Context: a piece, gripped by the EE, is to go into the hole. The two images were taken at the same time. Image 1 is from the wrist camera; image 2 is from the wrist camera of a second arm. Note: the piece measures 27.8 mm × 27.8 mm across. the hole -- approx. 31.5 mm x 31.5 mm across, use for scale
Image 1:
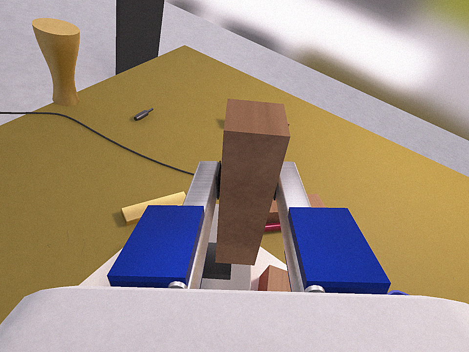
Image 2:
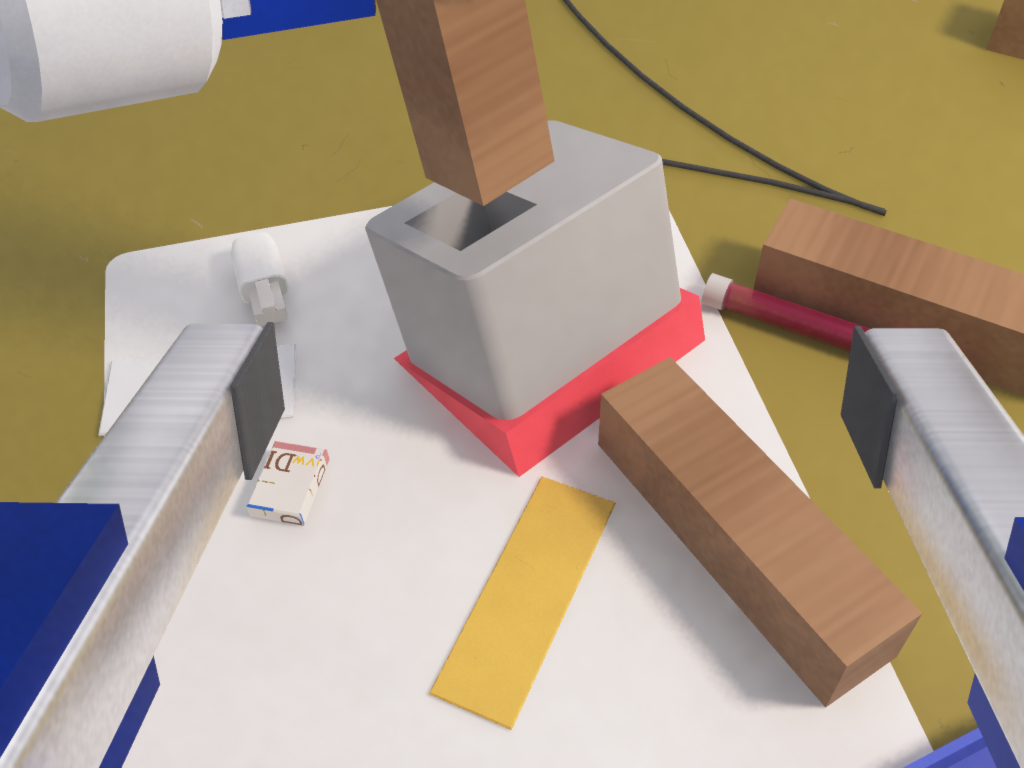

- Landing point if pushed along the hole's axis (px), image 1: [234, 261]
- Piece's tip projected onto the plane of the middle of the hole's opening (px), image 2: [504, 229]
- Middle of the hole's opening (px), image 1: [212, 259]
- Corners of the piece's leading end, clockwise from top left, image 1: [218, 229], [253, 232], [254, 265], [215, 262]
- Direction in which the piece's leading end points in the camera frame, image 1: [-0.08, 0.72, 0.69]
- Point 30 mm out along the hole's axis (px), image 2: [446, 128]
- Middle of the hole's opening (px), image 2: [469, 213]
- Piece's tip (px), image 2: [489, 169]
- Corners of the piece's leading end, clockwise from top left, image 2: [425, 177], [495, 136], [554, 161], [483, 206]
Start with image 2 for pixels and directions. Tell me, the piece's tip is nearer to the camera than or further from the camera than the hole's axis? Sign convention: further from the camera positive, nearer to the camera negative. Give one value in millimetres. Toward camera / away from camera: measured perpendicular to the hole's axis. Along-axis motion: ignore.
-15.7
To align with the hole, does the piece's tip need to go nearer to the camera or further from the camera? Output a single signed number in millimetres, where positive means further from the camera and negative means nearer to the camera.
15.7
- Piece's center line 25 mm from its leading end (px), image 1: [238, 226]
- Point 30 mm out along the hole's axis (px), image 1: [210, 238]
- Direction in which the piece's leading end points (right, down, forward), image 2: [0.19, 0.73, 0.66]
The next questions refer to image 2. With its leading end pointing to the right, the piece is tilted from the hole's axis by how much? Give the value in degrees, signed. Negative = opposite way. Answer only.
-1
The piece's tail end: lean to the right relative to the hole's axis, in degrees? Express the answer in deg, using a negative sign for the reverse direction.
1
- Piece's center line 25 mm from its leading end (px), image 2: [471, 93]
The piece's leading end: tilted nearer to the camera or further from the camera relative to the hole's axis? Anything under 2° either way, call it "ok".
Further
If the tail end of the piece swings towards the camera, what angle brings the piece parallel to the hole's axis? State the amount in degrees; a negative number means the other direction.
-3
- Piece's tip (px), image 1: [235, 246]
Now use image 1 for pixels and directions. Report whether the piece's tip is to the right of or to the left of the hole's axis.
Right
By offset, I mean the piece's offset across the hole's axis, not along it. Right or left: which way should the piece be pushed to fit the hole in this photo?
It should be pushed to the left.
